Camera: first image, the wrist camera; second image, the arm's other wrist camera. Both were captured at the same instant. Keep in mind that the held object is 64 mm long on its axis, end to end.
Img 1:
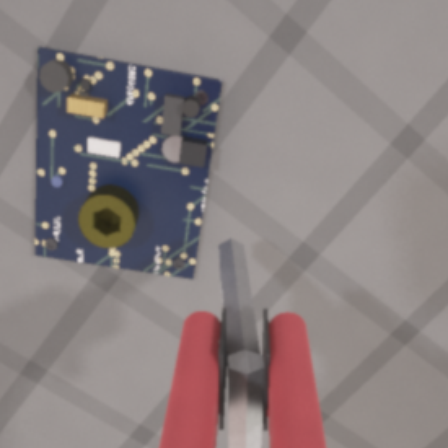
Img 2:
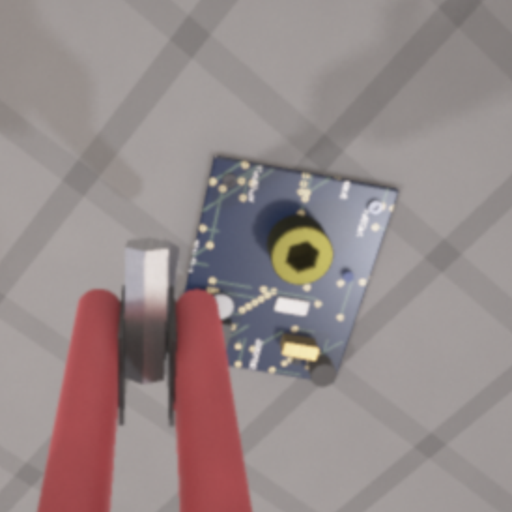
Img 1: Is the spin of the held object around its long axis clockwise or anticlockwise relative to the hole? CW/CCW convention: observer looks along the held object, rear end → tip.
Anticlockwise
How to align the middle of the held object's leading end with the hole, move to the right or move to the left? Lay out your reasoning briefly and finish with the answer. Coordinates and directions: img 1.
Tip at (230, 250), hole at (106, 222)
Gap along the axis ≈ 10.8 mm
Pushed straight in, it lands at (231, 236)
Its miss has a component of 124.5 px to the right
Scale that way ≈ 3.34 px/mm
Offset = 124.5 / 3.34 = 37.3 mm
=> Left
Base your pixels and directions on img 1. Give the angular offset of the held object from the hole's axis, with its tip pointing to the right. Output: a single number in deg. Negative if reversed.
-4
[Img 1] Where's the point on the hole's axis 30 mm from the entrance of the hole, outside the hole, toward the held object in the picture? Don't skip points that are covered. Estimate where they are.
(86, 263)
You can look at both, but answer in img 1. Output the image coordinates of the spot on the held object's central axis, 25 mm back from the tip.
(236, 294)
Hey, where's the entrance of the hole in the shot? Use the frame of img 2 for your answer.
(302, 257)
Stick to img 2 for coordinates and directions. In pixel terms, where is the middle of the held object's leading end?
(165, 254)
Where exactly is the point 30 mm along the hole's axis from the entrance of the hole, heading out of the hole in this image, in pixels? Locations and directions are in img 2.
(322, 305)
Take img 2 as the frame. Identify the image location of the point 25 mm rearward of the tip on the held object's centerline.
(158, 287)
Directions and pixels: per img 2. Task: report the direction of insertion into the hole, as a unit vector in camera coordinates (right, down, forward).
[0.03, -0.44, 0.90]
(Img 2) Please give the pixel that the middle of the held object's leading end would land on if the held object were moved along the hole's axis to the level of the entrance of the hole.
(165, 239)
